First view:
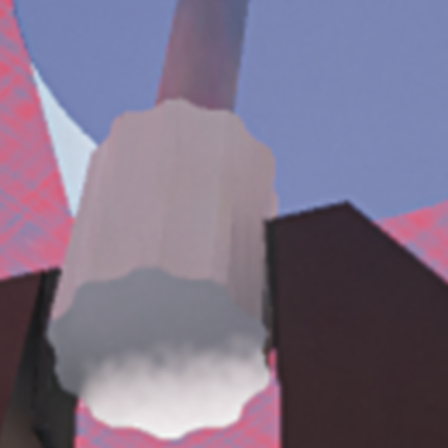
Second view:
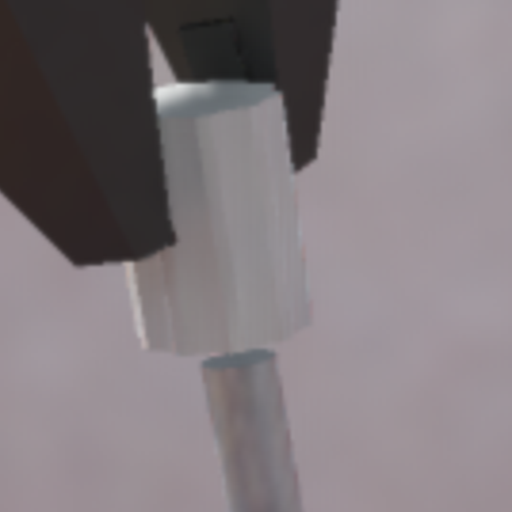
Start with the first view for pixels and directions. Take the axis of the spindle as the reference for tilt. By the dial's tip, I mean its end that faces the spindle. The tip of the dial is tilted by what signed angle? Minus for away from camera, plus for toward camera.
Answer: -5°

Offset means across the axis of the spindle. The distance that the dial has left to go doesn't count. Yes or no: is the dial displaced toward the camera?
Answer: No

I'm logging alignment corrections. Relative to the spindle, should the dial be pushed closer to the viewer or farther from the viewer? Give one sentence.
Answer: It should be pushed closer to the viewer.
